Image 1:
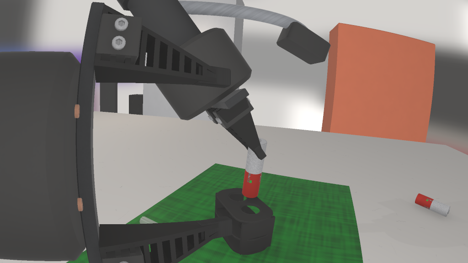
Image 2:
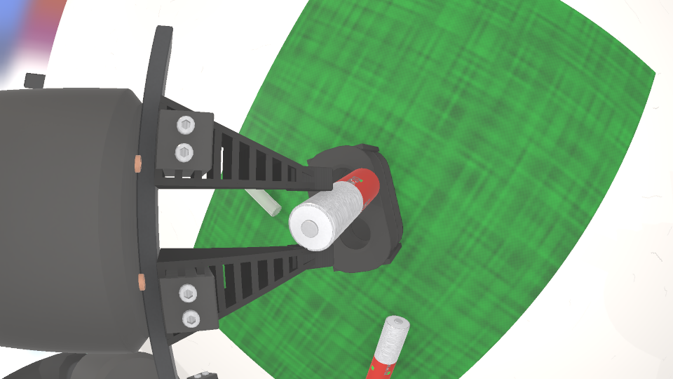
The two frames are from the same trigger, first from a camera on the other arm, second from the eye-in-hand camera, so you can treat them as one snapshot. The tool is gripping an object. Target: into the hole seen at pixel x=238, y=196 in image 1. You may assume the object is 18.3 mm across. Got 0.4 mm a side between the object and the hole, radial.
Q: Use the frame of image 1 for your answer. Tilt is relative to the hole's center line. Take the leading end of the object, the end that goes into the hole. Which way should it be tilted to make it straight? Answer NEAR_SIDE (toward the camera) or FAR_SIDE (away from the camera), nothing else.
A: NEAR_SIDE
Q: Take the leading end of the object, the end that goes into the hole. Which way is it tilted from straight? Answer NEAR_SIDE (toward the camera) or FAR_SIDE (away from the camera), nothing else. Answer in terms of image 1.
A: FAR_SIDE
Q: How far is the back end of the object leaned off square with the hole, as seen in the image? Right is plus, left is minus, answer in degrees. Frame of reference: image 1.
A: 3°
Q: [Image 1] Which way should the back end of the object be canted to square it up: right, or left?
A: It should be canted left.
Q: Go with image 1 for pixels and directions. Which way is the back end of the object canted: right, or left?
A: It's canted right.
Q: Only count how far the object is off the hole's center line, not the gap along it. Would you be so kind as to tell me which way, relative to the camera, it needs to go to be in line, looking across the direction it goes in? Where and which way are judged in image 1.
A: Toward the camera
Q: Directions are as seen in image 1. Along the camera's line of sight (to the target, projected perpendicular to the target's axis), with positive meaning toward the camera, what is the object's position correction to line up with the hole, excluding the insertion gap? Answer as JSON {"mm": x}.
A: {"mm": 3.9}
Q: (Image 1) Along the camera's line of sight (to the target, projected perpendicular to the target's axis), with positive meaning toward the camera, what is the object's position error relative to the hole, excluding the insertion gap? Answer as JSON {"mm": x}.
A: {"mm": -3.9}
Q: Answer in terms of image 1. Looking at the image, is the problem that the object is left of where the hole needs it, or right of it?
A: It's right of it.
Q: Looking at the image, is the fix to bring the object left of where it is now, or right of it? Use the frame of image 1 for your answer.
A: The fix is to bring it left.
